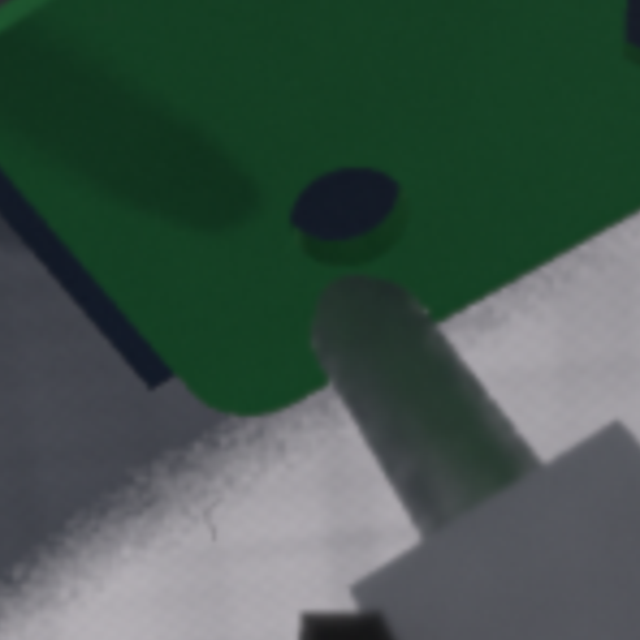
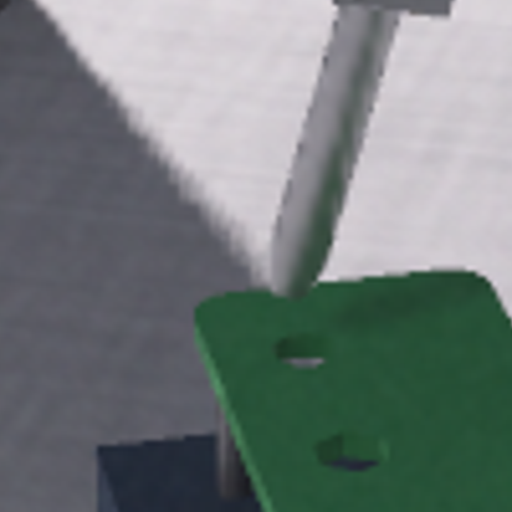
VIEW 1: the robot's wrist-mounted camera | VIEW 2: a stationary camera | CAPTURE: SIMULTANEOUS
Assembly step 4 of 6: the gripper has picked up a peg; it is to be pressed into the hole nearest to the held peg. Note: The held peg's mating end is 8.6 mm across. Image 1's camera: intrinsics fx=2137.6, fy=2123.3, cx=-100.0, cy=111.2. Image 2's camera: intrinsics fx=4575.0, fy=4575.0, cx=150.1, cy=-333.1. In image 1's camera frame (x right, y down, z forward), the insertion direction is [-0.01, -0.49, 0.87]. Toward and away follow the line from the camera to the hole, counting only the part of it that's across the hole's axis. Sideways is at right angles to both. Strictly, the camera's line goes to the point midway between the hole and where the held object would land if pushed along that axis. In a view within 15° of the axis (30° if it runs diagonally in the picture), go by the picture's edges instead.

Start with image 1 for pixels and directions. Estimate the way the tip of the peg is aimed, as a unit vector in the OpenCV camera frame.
[-0.01, -0.23, 0.97]

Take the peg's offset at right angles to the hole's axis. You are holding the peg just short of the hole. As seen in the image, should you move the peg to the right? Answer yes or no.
Yes

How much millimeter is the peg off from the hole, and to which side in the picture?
2.1 mm to the left

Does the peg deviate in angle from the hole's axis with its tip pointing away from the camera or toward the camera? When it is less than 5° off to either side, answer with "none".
Away

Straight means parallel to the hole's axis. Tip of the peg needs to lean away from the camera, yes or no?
No

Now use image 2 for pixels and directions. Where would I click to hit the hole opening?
(305, 349)

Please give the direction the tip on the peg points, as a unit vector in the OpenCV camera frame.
[-0.23, 0.87, 0.44]

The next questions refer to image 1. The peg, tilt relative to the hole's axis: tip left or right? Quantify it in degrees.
Left, 5.8°

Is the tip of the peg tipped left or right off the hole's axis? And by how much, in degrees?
Left, 5.8°

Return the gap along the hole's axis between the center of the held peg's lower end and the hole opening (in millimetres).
8.8 mm

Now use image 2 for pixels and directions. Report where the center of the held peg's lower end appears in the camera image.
(288, 286)

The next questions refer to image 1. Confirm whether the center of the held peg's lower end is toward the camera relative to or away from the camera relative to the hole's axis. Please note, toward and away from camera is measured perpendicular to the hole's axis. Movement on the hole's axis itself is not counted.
Away

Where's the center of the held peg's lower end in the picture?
(354, 310)

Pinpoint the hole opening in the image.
(349, 217)

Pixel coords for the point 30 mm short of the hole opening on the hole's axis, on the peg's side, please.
(435, 454)

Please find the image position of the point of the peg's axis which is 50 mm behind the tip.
(551, 604)

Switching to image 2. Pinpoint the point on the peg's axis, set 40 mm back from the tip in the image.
(357, 50)

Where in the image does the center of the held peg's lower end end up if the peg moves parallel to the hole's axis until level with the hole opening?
(289, 342)

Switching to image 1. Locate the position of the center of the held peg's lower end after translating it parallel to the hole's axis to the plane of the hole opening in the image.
(332, 248)

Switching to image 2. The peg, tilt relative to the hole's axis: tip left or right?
Left

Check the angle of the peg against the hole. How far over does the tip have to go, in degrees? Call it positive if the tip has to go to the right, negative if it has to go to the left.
+14.9°

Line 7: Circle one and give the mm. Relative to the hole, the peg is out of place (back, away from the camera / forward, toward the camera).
Back, away from the camera, 2.2 mm

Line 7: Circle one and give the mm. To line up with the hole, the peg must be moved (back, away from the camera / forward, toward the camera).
Forward, toward the camera, 2.2 mm
